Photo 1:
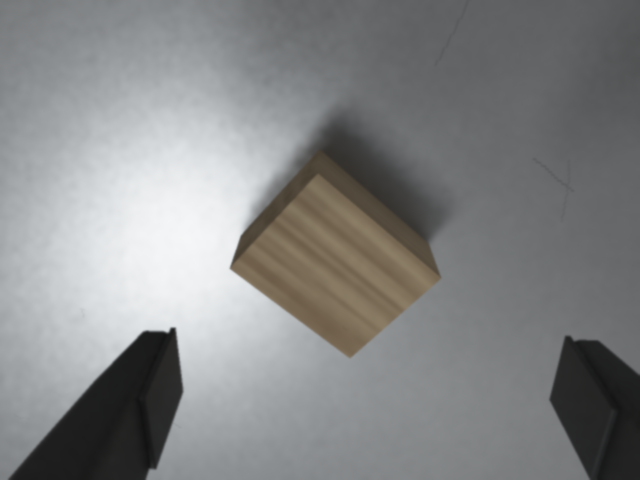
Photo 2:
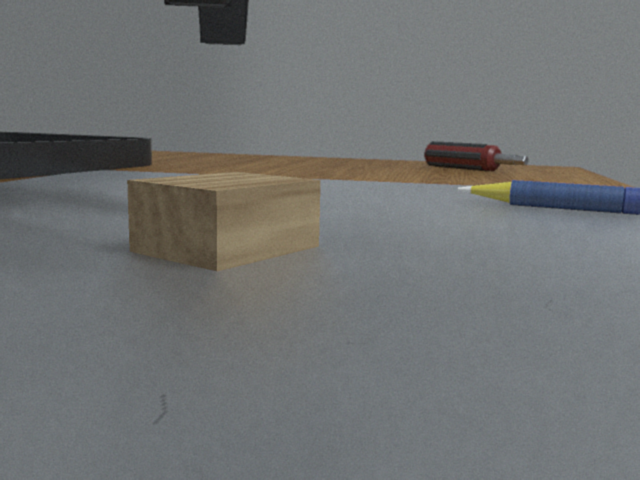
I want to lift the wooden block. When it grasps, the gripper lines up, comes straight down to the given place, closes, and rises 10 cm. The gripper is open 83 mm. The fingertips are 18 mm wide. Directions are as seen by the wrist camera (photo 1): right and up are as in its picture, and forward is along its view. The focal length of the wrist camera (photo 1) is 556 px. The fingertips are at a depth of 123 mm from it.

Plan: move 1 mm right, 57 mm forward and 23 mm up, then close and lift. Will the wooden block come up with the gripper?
Yes

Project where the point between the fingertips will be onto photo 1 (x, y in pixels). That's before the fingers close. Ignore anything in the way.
(355, 254)
